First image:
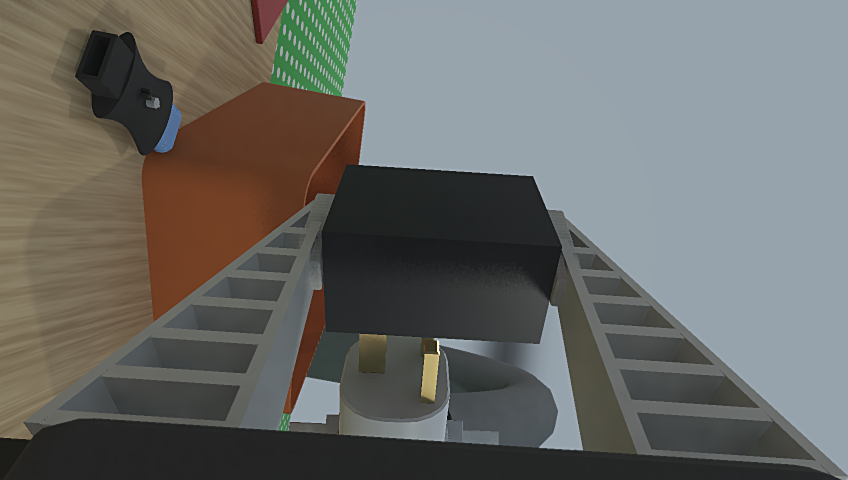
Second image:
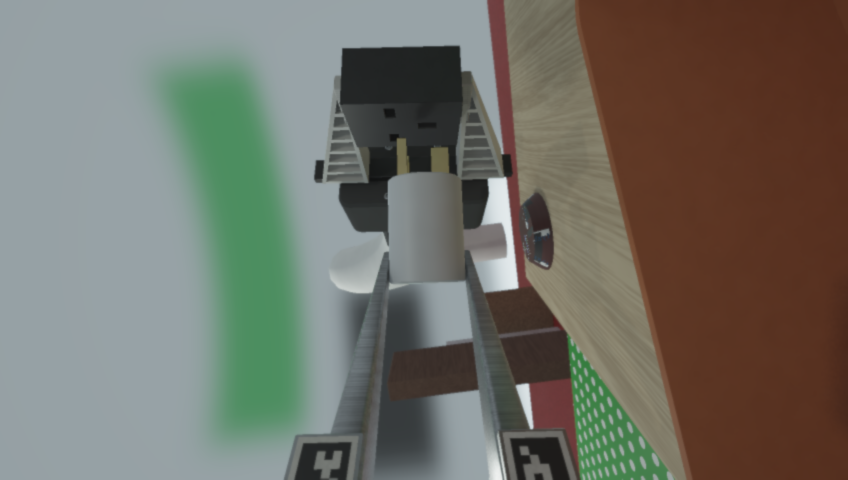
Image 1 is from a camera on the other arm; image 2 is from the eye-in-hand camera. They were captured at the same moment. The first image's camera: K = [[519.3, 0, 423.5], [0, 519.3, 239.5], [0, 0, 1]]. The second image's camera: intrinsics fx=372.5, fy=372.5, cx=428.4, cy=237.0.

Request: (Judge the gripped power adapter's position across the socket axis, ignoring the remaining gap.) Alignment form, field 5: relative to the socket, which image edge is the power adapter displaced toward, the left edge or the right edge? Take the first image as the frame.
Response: Left edge

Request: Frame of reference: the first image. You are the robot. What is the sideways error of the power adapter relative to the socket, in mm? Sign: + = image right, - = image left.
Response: -5 mm

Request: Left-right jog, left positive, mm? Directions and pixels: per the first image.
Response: -5 mm

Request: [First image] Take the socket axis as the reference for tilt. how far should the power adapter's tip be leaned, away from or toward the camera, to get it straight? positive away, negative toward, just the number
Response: -6.9°

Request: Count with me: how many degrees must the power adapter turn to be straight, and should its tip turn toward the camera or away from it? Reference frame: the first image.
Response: 6.9 degrees, toward the camera.

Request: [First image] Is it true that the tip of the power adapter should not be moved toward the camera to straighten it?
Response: No
